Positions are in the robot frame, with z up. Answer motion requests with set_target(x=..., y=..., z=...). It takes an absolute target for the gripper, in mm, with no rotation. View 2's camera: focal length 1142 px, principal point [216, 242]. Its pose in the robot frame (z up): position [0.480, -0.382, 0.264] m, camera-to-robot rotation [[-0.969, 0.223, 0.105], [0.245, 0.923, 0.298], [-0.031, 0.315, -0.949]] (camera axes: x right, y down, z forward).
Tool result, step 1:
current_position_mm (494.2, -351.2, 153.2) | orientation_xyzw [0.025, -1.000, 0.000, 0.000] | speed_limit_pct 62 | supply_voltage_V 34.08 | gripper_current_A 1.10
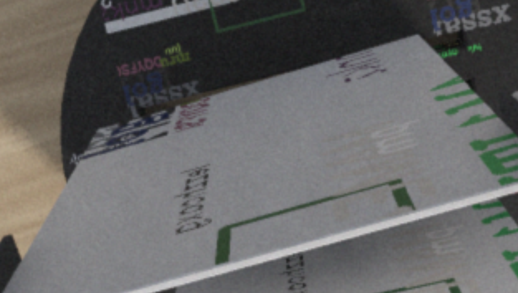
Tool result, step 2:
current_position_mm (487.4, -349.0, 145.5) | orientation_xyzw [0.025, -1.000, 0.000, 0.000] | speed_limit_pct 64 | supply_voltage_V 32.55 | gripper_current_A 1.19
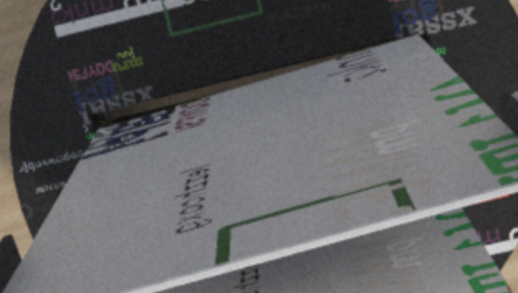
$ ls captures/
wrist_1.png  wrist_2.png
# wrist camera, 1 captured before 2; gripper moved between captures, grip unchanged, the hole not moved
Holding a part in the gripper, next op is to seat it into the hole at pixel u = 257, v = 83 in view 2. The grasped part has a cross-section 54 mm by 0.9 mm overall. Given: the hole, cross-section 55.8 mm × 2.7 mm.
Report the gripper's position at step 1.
(494.2, -351.2, 153.2)
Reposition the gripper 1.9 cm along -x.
set_target(x=468.4, y=-349.0, z=145.5)
